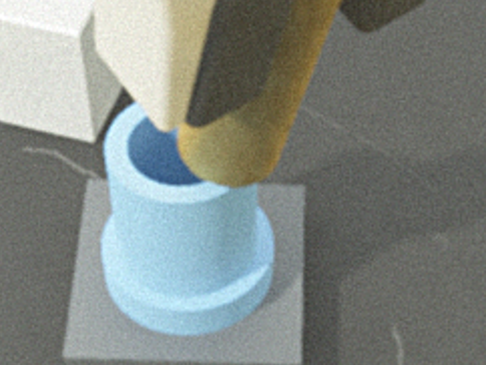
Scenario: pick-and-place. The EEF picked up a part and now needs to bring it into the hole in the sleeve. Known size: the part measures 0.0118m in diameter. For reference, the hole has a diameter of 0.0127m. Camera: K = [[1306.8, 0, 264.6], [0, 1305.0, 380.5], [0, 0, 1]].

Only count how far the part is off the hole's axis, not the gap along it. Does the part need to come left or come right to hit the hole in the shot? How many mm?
Left, 5.2 mm
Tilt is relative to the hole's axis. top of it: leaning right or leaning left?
right
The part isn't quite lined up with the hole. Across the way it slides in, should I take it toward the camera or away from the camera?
away
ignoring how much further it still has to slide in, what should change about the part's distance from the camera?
make it farther
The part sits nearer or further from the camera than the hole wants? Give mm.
Nearer, 1.8 mm.
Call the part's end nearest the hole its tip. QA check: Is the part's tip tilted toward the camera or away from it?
The tip is tilted 12° away from the camera.
